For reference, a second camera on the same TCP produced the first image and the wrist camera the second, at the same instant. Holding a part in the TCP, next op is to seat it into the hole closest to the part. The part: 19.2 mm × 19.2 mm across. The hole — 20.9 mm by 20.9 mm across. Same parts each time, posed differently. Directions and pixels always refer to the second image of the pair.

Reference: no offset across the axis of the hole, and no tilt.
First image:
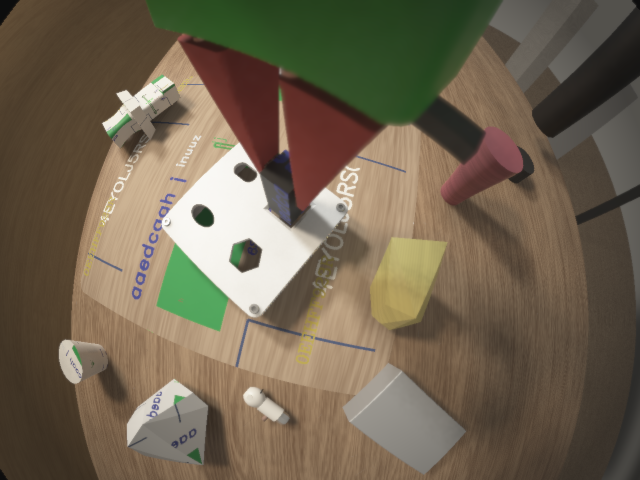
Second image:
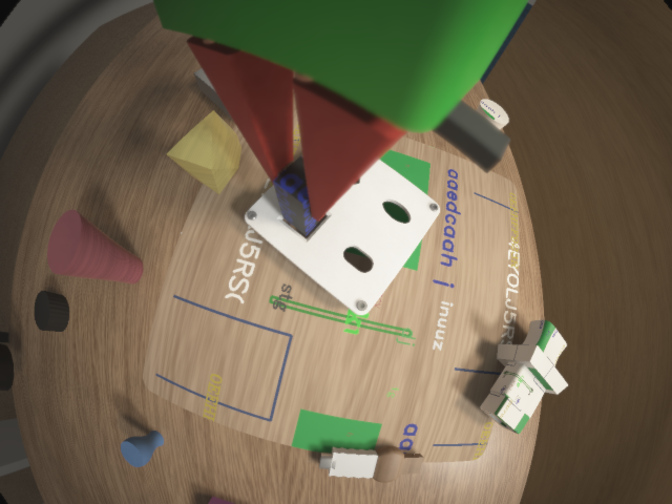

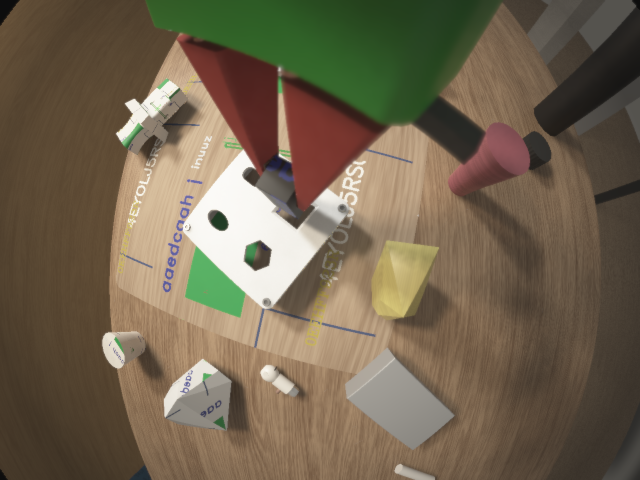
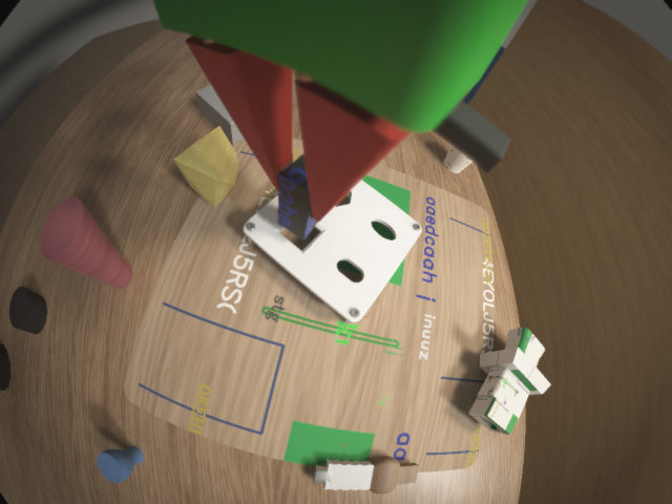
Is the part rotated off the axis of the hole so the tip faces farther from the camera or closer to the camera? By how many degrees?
closer, 2 degrees

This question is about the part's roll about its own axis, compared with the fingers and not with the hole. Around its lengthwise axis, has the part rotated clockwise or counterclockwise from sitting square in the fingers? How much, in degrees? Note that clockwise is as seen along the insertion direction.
counterclockwise, 7 degrees

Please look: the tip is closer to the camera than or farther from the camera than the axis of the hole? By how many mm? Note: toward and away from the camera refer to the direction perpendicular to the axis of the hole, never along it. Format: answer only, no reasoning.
closer, 2.5 mm

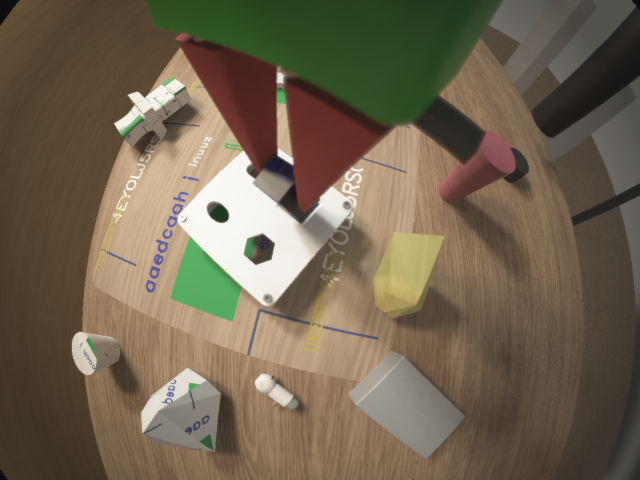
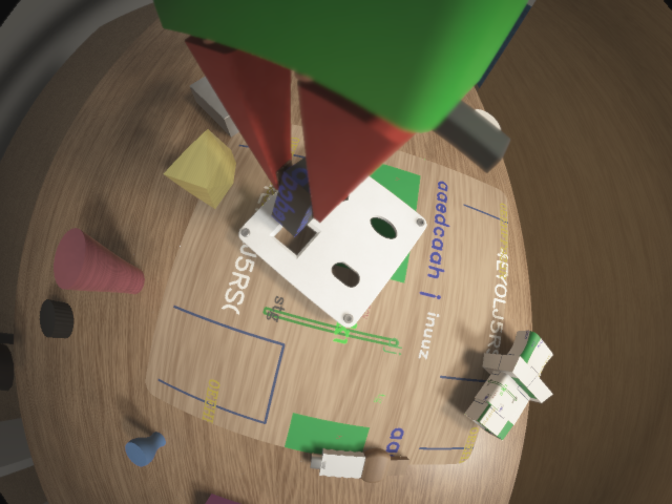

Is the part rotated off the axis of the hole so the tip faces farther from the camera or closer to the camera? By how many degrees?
closer, 3 degrees

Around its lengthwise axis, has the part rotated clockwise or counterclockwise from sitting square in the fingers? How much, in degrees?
counterclockwise, 1 degree

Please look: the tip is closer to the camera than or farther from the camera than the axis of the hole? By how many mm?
farther, 5.5 mm
